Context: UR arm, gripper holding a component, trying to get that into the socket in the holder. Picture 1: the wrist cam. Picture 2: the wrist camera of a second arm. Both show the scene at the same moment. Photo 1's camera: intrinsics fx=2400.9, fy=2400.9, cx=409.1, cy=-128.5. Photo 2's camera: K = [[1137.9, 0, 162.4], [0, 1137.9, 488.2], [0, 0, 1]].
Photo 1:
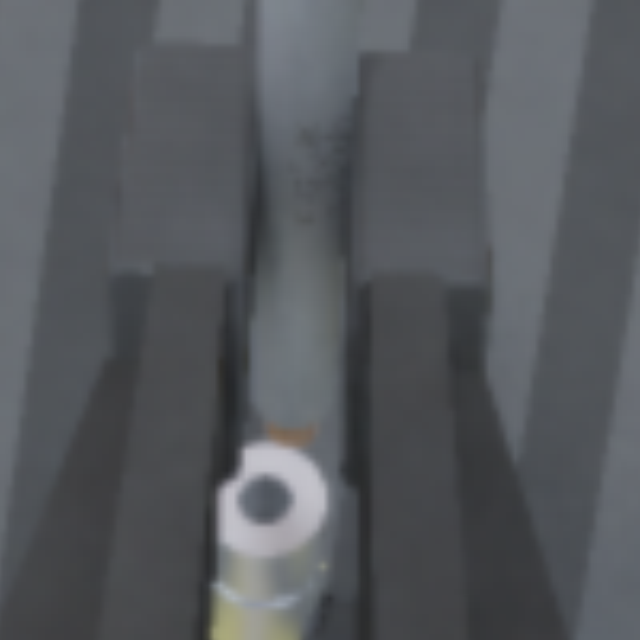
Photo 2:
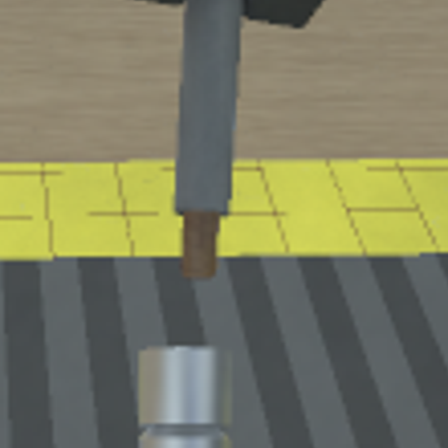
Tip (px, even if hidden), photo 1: (291, 430)
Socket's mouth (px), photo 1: (265, 499)
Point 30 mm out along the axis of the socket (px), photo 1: (267, 313)
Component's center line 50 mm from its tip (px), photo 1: (305, 126)
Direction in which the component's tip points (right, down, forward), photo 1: [-0.06, 0.61, 0.79]
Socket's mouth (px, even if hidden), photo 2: (185, 352)
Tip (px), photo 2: (197, 277)
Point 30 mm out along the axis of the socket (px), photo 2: (188, 96)
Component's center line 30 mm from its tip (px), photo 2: (212, 17)
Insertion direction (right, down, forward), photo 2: [-0.01, 1.00, 0.00]
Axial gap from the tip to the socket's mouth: 9 mm
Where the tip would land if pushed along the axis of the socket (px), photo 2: (197, 355)
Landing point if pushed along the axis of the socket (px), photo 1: (290, 483)
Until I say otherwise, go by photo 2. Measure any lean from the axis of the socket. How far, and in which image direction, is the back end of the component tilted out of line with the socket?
3° to the right
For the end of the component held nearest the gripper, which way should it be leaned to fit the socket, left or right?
left
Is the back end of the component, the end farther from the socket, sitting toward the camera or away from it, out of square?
Toward the camera
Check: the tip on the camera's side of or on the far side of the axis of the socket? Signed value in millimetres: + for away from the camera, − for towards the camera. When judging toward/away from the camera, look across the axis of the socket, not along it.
2
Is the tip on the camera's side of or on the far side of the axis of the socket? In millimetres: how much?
Far side, 2 mm
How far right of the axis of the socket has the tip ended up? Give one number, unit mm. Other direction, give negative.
1
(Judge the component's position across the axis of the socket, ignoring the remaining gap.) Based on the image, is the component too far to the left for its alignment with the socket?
No
